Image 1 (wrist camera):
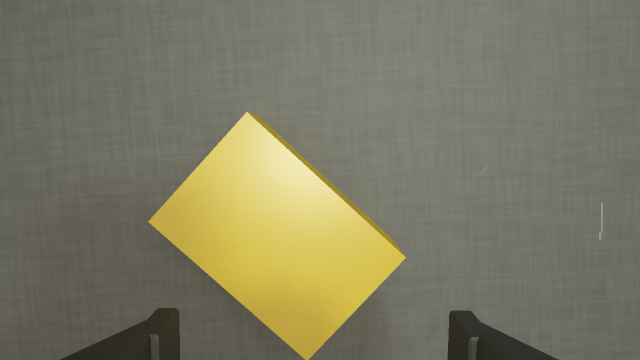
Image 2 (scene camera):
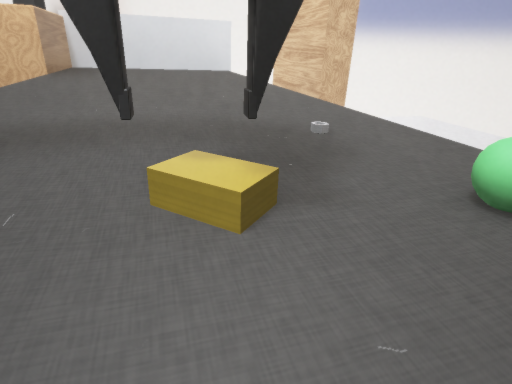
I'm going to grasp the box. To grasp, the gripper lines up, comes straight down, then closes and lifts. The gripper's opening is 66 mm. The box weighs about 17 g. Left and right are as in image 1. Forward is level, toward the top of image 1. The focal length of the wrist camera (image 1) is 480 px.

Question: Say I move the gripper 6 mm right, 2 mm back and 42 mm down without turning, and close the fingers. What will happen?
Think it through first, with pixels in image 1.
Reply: Open fingertips: (235, 289) and (431, 291)
Their height above the table: 8 mm
Way in: a finger hits the box at (223, 284).
Answer: A finger hits the box on the way in.

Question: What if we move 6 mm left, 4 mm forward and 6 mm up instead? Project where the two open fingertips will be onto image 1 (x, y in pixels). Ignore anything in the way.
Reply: (147, 332) and (429, 334)
